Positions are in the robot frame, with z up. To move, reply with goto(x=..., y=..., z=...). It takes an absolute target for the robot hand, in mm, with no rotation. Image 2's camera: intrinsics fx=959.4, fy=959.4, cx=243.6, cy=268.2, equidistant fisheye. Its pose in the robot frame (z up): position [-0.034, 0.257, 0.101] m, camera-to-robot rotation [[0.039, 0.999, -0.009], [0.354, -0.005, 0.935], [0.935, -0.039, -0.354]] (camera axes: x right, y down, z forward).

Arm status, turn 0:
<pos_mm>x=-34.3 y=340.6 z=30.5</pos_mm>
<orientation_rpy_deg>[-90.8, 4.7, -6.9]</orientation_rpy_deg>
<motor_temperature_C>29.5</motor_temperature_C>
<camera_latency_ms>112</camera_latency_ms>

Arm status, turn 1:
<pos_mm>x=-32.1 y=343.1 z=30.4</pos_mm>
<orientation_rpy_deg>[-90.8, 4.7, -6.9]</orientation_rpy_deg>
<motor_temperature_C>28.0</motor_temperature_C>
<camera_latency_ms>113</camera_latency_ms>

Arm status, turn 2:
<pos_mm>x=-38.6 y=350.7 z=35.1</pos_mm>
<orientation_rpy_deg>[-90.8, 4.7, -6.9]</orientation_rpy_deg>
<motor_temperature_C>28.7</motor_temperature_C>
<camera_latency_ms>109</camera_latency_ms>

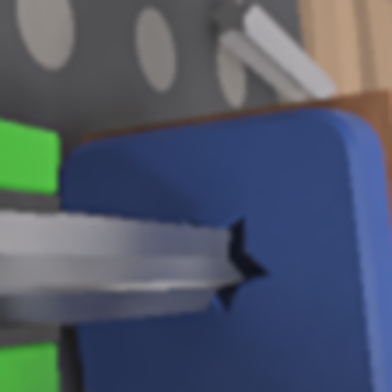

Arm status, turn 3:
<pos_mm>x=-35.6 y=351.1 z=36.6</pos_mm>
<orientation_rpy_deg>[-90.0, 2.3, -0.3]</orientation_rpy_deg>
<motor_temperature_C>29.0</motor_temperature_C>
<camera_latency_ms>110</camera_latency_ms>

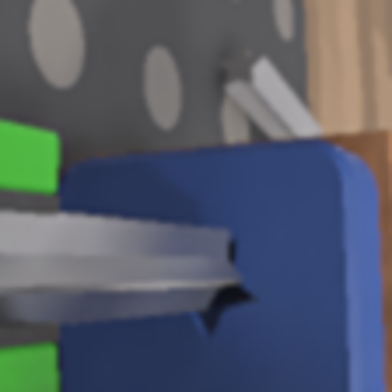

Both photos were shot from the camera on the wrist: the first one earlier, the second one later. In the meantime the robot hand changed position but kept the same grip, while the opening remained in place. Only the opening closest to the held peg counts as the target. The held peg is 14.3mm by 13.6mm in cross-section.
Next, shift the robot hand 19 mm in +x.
goto(x=-16.6, y=351.1, z=36.6)
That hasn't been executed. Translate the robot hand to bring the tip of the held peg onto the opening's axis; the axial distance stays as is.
goto(x=-32.4, y=351.1, z=35.3)
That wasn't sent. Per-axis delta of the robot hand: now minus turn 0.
x=-1.3 y=10.5 z=6.1
